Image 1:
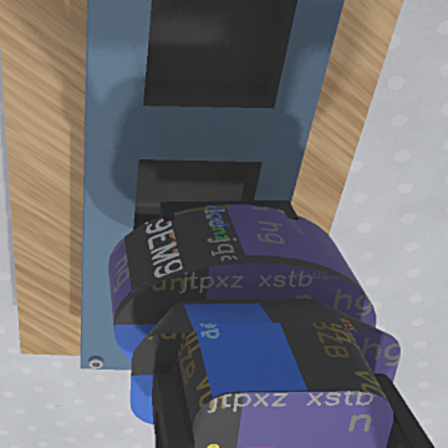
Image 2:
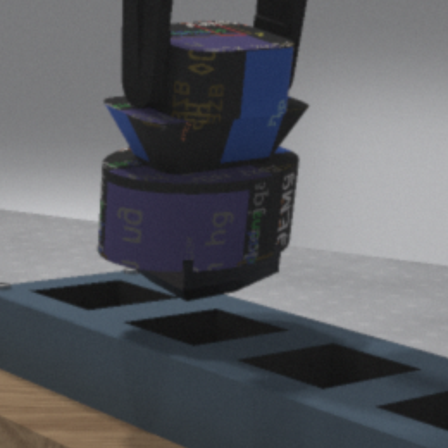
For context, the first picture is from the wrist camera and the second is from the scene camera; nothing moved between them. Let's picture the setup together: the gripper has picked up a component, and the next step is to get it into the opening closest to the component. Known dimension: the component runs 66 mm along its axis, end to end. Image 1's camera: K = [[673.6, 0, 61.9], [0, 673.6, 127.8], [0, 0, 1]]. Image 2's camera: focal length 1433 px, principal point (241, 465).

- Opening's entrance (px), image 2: (205, 326)
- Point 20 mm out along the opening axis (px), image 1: (202, 259)
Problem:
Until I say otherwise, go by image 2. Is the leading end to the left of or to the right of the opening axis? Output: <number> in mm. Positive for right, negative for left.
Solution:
-3.8
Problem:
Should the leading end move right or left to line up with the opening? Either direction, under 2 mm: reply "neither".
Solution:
Right
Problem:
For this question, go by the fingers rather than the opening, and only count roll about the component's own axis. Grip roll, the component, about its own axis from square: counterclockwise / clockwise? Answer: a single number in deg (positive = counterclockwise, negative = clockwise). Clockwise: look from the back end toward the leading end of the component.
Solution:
1
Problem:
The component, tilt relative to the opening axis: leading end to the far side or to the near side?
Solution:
Far side
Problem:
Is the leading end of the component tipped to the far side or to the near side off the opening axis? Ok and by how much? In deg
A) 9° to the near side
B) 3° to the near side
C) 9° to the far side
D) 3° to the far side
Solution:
C
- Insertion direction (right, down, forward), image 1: [0.04, -0.59, 0.81]
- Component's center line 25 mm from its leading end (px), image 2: (200, 196)
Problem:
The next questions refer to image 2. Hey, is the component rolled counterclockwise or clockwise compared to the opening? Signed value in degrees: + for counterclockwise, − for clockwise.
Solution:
1
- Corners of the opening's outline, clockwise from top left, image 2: (122, 322), (216, 308), (290, 330), (193, 346)
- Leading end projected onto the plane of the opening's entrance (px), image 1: (207, 208)
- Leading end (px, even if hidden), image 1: (213, 237)
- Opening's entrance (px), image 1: (193, 206)
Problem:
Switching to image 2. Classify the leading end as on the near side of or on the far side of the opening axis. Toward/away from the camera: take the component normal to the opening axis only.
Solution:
Near side
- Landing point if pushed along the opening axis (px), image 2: (191, 327)
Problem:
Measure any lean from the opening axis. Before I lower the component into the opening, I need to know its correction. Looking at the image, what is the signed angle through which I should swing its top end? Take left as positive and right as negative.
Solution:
4°
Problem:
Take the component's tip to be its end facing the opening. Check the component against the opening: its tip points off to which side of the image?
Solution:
Left
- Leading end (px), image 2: (192, 286)
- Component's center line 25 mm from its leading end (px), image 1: (234, 299)
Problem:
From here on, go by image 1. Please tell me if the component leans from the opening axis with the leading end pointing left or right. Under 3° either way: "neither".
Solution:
Left
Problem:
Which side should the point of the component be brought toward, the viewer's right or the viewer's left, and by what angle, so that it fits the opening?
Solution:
The viewer's right, 5°
